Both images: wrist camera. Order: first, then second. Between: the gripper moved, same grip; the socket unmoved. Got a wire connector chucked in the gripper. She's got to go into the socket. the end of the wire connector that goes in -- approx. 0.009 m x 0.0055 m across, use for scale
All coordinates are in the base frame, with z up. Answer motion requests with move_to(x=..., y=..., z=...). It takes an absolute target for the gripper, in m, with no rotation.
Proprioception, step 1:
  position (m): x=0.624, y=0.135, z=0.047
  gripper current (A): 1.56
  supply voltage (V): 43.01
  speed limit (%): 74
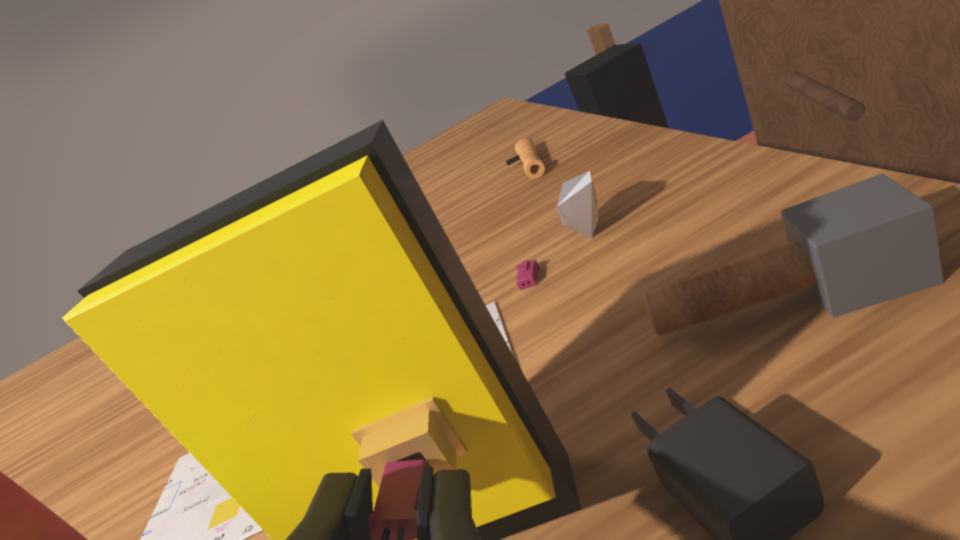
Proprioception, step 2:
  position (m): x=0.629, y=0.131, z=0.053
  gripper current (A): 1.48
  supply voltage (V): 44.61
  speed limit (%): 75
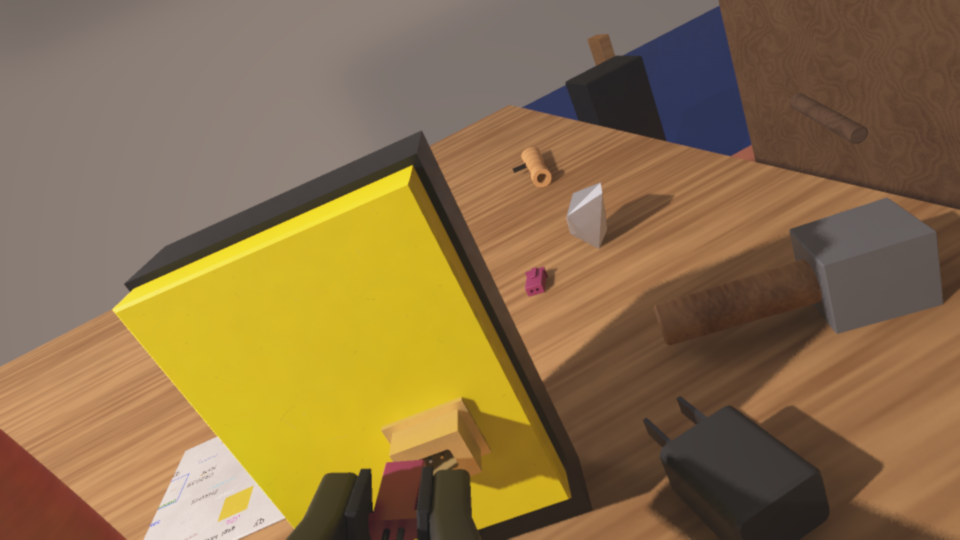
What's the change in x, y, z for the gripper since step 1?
x=0.005, y=-0.004, z=0.006
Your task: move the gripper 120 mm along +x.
move_to(x=0.749, y=0.131, z=0.053)
